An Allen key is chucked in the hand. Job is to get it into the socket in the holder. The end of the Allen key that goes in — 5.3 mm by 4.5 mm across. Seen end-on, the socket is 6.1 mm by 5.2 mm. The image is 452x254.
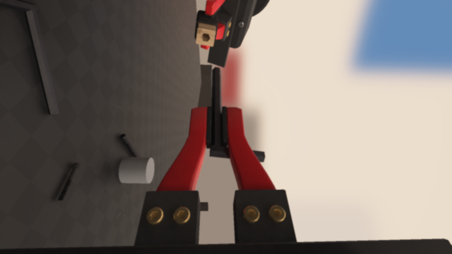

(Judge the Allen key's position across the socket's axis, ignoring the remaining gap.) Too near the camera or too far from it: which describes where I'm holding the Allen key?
Too far from it.

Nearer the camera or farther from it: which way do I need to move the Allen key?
Nearer the camera.

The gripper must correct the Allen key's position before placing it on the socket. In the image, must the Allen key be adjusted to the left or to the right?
To the left

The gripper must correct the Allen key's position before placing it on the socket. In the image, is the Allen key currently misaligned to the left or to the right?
To the right
